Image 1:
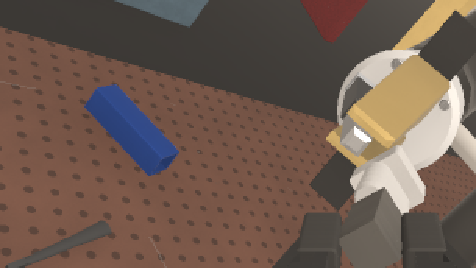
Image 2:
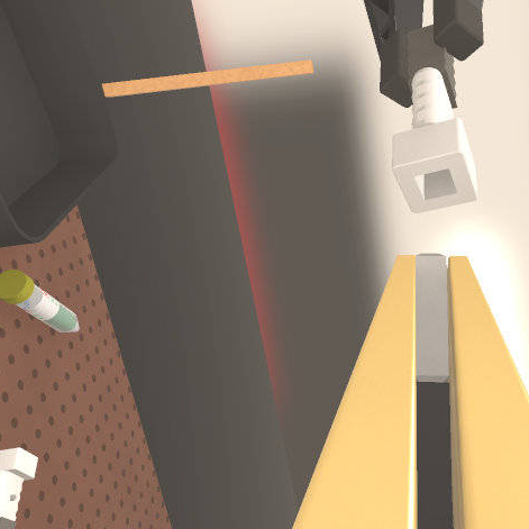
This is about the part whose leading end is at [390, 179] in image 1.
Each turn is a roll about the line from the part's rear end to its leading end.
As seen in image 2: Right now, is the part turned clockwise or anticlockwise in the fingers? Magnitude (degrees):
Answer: 32° clockwise

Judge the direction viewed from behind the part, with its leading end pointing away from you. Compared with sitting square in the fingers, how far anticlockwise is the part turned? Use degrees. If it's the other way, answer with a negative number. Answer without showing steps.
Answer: +32

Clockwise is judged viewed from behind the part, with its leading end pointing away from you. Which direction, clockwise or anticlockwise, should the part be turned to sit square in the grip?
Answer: clockwise

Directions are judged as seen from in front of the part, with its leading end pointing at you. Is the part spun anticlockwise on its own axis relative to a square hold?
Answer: no
